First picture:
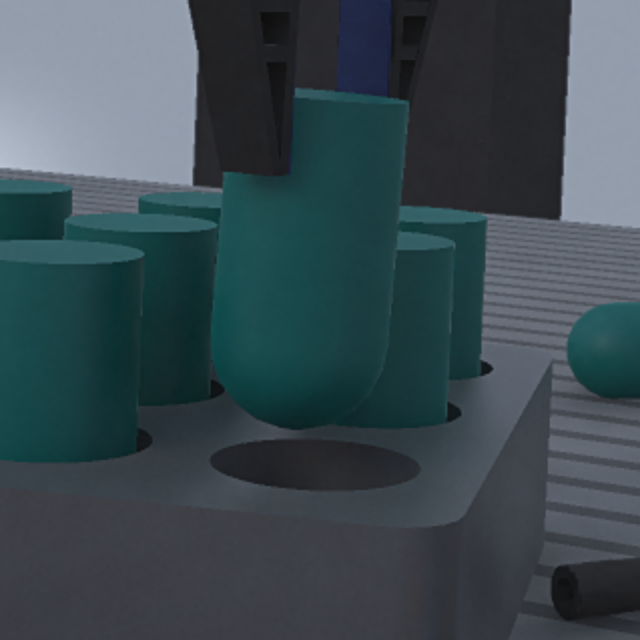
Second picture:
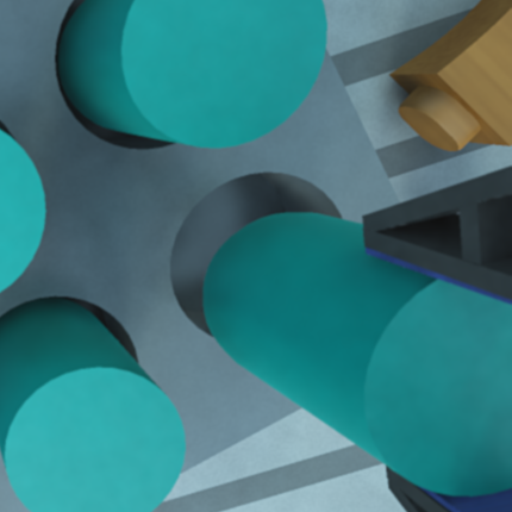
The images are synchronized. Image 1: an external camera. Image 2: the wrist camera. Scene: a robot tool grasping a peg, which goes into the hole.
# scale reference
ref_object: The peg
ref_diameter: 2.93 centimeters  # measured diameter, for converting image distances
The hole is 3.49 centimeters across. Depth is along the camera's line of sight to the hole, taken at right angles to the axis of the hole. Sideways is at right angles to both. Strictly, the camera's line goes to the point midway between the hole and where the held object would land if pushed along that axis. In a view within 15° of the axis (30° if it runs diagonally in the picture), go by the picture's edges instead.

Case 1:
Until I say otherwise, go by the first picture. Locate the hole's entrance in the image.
[315, 463]
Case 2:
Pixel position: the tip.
[291, 425]
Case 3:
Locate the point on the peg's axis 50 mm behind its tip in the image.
[317, 125]
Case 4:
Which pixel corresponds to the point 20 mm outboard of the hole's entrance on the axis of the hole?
[320, 343]
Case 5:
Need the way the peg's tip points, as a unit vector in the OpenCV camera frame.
[-0.09, 1.00, 0.04]
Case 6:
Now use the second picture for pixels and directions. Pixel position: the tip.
[252, 279]
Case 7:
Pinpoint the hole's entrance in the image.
[259, 260]
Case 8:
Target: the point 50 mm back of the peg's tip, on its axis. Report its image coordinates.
[454, 367]
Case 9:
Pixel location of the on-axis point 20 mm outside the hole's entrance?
[315, 287]
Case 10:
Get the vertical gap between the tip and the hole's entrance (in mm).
5.9 mm
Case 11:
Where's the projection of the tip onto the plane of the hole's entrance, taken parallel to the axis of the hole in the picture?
[238, 271]
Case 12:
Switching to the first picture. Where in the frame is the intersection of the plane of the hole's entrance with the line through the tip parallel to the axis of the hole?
[289, 460]
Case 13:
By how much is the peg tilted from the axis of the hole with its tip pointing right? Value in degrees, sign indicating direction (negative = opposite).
-2.4
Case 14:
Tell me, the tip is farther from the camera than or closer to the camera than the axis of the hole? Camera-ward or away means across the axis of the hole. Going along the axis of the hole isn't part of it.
Farther
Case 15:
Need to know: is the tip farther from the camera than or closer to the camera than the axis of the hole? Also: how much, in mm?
Farther, 1.1 mm
